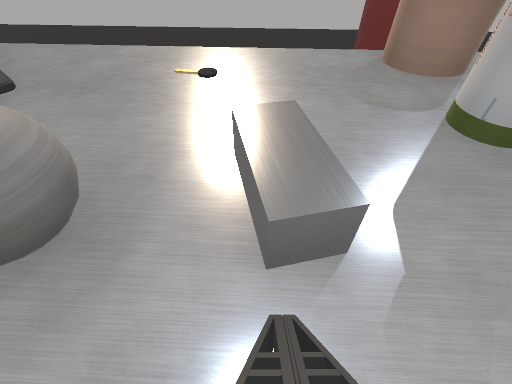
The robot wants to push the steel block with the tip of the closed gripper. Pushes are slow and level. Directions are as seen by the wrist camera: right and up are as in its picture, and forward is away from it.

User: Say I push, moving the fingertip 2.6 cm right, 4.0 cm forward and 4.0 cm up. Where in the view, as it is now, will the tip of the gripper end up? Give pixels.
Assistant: (324, 211)

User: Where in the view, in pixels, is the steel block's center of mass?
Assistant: (282, 171)

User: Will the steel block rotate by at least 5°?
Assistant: Yes.
